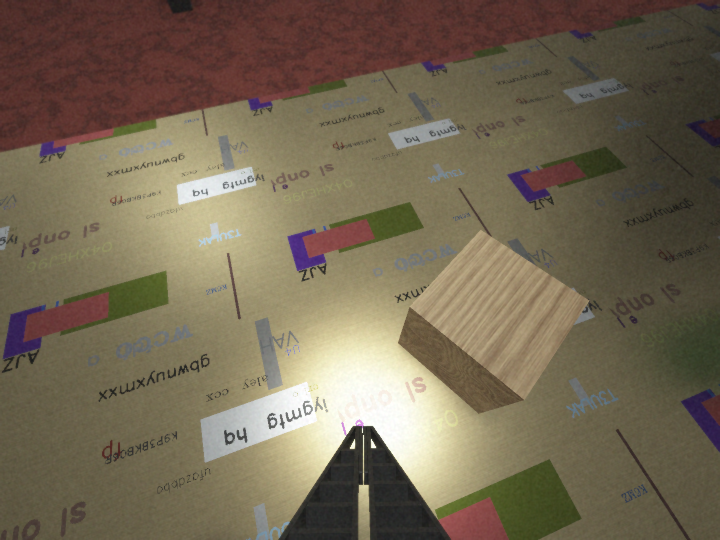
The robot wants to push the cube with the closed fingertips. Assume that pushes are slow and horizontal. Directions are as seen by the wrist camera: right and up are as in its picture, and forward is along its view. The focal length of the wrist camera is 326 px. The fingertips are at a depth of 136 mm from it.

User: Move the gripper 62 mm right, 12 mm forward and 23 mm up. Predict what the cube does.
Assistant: It slides, and turns counterclockwise by about 15° (seen from above).

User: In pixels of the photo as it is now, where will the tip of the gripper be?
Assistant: (499, 367)

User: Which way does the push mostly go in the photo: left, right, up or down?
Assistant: right

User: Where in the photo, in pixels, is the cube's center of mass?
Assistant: (479, 324)

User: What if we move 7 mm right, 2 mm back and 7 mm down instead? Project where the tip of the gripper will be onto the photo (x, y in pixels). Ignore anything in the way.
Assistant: (380, 450)

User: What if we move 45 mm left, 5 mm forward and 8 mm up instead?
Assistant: (260, 407)
